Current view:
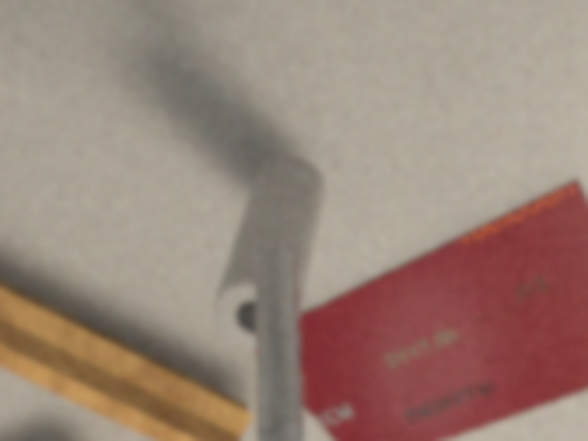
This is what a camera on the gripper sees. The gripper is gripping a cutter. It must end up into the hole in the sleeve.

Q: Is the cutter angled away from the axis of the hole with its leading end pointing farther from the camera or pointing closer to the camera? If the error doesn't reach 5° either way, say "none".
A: Closer

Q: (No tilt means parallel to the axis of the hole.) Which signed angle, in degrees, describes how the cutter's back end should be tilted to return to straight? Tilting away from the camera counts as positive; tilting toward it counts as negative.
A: -7°

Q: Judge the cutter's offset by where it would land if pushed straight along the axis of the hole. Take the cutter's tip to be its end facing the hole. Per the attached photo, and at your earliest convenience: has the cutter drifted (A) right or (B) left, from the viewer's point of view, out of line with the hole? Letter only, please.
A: A

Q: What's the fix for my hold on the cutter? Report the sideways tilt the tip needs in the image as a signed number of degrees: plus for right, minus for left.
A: 12°

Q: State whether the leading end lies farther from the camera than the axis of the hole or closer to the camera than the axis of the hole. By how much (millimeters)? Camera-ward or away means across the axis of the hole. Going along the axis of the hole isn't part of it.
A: Closer, 14.2 mm

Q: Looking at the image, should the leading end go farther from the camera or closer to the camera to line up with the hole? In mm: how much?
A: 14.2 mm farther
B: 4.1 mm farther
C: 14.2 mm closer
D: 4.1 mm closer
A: A
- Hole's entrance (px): [255, 318]
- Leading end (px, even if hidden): [276, 260]
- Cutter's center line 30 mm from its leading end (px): [279, 403]
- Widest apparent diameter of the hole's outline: 42 px
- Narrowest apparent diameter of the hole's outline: 32 px
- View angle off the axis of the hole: 40°
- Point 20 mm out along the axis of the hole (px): [235, 393]

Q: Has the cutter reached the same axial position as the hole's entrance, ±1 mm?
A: Yes
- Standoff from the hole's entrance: 0.8 mm
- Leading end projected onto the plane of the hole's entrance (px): [277, 257]
